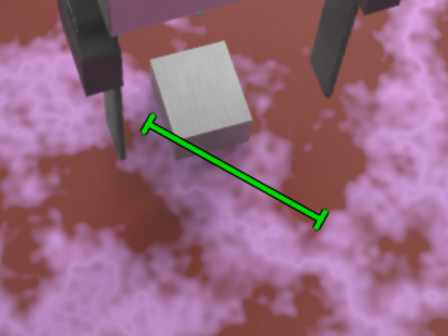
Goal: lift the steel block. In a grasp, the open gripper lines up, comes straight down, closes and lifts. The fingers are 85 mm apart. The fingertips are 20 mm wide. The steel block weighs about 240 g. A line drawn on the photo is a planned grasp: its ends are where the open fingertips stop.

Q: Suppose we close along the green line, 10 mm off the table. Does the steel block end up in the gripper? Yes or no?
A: No
